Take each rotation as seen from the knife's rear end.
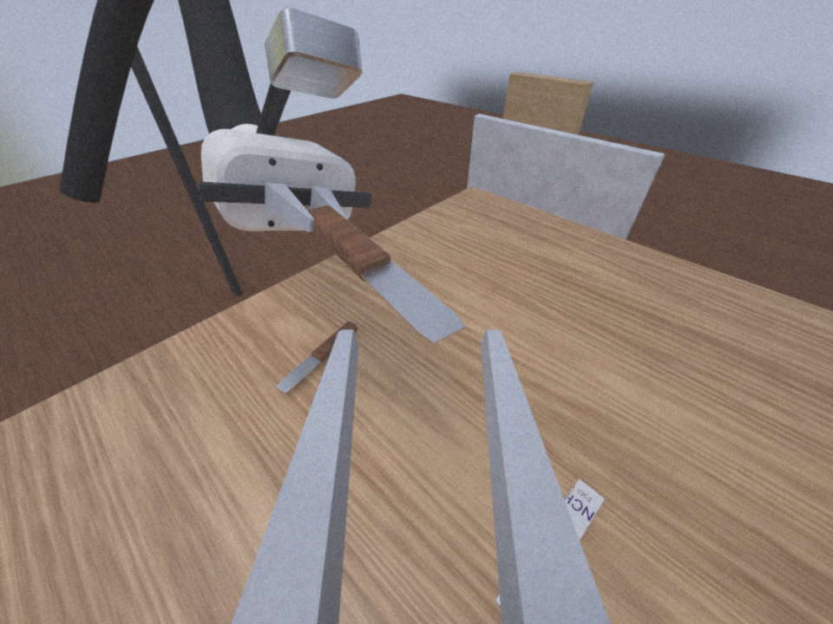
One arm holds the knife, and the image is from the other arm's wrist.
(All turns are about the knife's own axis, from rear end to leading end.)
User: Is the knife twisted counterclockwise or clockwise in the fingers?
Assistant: Clockwise
